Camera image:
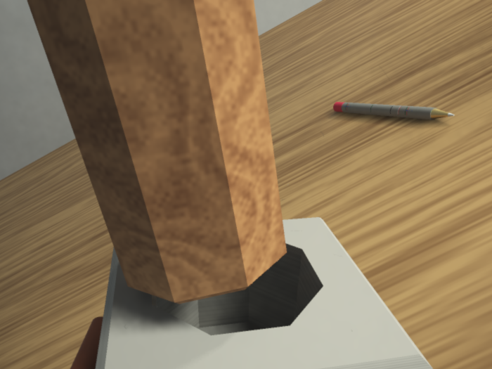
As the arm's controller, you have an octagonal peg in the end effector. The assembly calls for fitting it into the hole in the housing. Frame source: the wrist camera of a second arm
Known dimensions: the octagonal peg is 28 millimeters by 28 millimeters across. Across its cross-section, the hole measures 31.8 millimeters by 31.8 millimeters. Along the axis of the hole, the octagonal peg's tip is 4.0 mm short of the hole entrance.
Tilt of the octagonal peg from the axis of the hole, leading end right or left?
Right

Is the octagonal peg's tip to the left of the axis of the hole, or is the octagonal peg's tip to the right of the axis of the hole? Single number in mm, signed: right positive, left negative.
-5

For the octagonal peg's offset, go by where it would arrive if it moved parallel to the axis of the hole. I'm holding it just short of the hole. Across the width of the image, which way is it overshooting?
To the left.

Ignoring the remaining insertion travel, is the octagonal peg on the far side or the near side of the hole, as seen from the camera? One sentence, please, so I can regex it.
It is on the near side.

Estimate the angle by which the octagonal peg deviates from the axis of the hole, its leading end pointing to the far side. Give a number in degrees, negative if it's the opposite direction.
-6

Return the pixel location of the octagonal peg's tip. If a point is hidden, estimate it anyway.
[207, 259]

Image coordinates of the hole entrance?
[234, 273]

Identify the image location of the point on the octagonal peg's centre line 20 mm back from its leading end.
[183, 154]

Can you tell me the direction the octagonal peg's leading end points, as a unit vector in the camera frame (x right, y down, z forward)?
[0.16, 0.88, 0.46]

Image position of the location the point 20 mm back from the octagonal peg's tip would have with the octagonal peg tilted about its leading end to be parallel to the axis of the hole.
[204, 156]

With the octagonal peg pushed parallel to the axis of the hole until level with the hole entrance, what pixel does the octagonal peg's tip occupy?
[208, 277]
